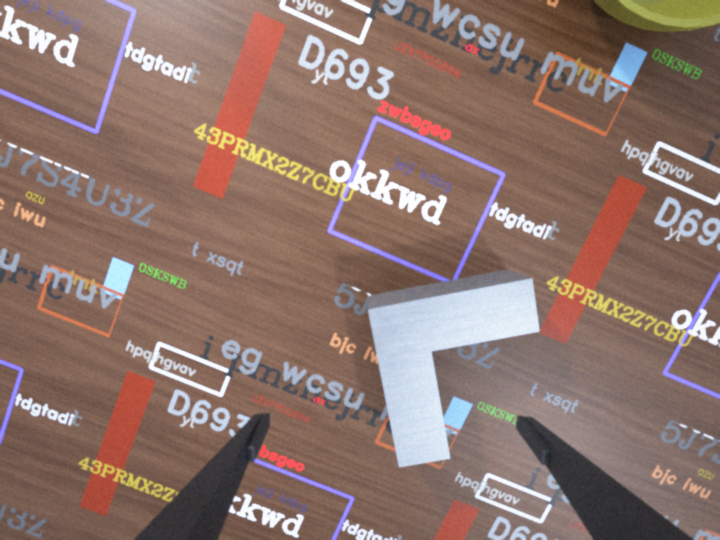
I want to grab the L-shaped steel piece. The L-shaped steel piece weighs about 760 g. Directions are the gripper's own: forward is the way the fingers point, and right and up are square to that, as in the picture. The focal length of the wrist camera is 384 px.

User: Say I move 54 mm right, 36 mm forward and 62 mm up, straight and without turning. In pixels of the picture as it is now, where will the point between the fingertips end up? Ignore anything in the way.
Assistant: (531, 218)

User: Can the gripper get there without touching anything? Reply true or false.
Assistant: true

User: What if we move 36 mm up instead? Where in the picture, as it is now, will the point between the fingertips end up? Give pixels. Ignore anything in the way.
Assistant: (395, 307)

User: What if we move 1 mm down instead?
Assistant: (392, 422)
